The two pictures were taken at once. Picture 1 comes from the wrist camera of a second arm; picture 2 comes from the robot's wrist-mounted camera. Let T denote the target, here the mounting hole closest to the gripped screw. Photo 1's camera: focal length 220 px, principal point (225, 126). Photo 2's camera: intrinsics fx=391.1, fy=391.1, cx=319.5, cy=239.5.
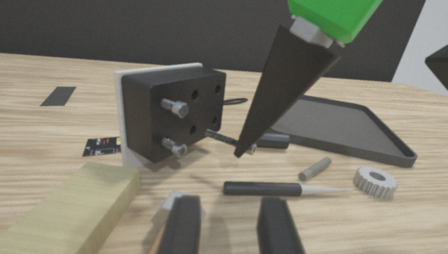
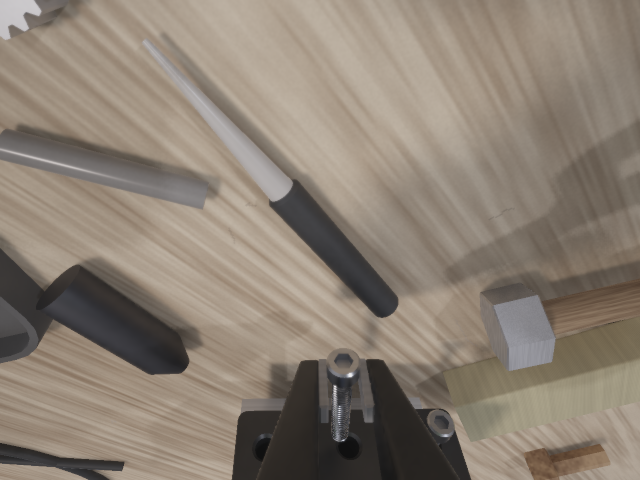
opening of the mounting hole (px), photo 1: (193, 130)
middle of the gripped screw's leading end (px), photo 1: (206, 132)
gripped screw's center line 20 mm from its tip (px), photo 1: (228, 140)
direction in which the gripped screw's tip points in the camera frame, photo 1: [-0.87, -0.29, 0.40]
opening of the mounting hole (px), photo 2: (349, 445)
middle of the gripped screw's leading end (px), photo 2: (339, 433)
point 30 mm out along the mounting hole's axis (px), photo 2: (363, 402)
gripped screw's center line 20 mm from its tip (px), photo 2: (341, 402)
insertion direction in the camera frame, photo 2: [-0.10, 0.77, 0.63]
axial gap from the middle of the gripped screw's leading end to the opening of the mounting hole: 9.3 mm
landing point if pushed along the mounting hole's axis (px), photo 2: (336, 445)
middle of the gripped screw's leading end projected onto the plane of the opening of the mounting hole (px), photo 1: (197, 128)
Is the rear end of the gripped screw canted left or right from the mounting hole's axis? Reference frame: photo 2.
left
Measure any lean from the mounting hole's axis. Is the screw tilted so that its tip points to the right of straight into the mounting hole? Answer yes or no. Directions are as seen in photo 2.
yes
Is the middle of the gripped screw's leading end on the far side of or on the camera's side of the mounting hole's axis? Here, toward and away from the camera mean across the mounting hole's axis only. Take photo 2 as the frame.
camera's side
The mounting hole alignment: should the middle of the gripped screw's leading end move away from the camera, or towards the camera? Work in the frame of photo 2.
away
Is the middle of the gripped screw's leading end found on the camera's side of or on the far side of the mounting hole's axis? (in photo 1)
far side
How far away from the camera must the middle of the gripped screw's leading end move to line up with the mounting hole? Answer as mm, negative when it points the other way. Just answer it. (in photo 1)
-4.0
